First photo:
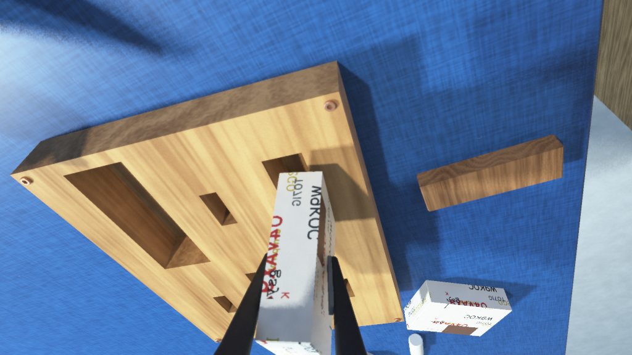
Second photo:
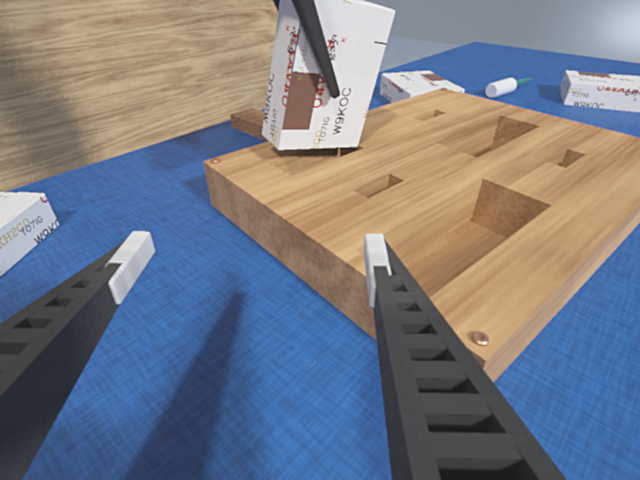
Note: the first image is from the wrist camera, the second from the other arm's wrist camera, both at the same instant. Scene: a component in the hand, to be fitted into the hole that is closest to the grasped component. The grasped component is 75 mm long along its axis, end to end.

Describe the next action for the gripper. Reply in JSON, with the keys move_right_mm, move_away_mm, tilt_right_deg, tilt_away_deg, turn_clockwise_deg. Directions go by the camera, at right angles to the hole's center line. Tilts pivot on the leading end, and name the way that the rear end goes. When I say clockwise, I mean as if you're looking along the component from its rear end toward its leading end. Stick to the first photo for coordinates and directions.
{"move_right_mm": -6.6, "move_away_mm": 1.8, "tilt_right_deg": 2, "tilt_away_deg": -12, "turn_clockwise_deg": -8}

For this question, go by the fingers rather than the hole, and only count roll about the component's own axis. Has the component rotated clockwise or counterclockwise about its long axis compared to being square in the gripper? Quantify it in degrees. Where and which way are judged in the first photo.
12° counterclockwise

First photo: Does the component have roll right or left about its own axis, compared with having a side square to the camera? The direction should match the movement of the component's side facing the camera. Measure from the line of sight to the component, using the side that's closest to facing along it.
left
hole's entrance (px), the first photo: (298, 194)
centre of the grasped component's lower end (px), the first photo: (310, 201)
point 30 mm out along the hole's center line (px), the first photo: (296, 238)
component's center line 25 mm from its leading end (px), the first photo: (307, 244)
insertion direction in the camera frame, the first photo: [0.01, -0.70, 0.72]
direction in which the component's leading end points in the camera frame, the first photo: [0.07, -0.83, 0.56]
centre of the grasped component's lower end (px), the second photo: (311, 141)
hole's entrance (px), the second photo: (318, 155)
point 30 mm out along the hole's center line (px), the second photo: (317, 104)
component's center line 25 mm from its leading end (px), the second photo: (320, 99)
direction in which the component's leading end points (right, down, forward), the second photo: [-0.21, 0.81, 0.55]
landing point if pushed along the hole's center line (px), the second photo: (311, 151)
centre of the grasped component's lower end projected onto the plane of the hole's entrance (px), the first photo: (311, 192)
